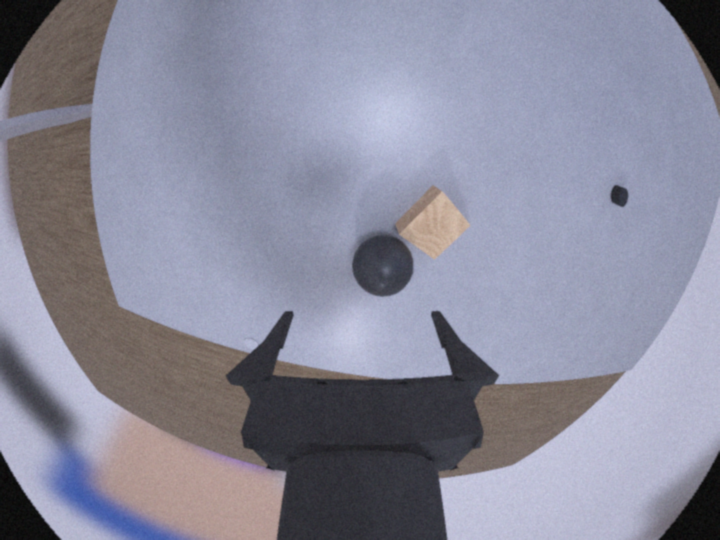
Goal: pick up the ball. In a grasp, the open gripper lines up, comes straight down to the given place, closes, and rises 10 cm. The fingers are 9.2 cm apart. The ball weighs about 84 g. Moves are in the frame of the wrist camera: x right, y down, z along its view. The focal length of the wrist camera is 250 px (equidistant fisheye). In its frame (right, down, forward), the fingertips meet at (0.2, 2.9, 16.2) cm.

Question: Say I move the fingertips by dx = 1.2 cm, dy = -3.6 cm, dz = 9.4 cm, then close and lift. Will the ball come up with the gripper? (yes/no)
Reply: yes
